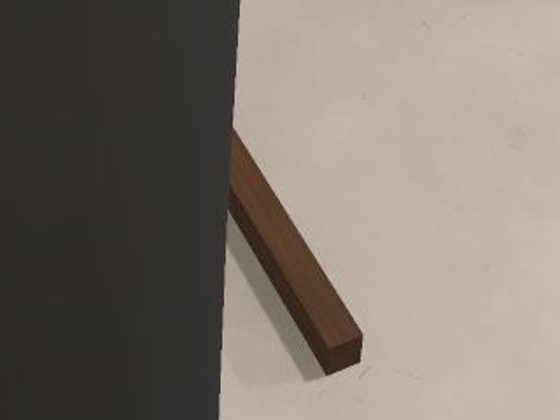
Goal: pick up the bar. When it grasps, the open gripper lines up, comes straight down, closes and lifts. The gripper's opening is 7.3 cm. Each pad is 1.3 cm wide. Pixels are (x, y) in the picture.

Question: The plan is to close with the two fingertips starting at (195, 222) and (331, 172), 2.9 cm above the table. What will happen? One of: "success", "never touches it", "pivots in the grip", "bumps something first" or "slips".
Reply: never touches it
